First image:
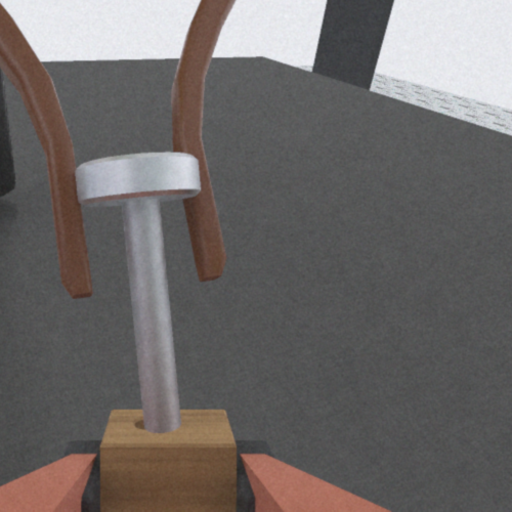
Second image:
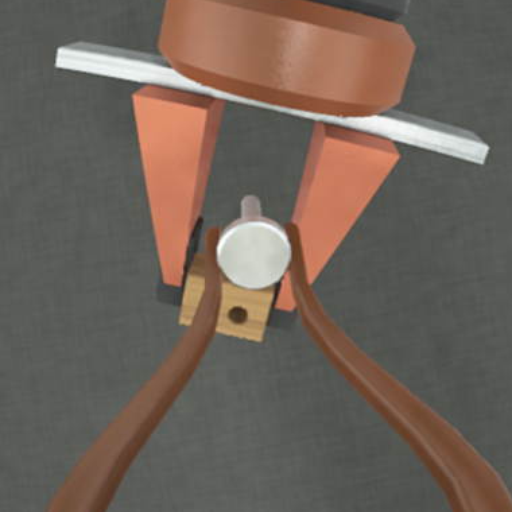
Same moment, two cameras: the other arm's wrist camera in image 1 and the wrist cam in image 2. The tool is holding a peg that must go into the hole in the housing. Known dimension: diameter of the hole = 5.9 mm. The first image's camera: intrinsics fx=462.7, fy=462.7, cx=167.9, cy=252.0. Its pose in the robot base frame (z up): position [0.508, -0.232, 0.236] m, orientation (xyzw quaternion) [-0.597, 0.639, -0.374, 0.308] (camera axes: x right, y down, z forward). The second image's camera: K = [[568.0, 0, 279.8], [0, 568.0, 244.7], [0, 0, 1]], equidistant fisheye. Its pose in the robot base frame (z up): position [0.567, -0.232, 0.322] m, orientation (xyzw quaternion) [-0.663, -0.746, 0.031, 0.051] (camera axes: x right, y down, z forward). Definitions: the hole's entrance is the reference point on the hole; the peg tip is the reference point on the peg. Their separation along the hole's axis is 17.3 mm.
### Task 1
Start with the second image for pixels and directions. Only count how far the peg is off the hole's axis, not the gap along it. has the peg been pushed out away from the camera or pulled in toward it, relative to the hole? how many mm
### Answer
pulled in toward the camera, 40.5 mm

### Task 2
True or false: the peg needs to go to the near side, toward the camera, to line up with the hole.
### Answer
False

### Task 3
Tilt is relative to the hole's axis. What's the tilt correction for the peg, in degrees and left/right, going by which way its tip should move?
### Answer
6° right

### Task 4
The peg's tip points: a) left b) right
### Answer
a
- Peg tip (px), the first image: (162, 424)
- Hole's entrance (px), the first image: (148, 422)
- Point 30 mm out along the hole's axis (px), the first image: (148, 278)
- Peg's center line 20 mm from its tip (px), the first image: (145, 256)
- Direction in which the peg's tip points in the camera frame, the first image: [0.10, 0.99, 0.06]
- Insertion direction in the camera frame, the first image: [0.00, 1.00, 0.06]
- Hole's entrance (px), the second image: (237, 315)
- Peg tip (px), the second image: (250, 203)
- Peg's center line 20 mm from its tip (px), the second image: (252, 235)
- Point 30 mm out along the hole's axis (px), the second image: (227, 374)
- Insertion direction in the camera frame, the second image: [0.02, -0.38, 0.93]
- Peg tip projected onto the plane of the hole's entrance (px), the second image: (255, 183)
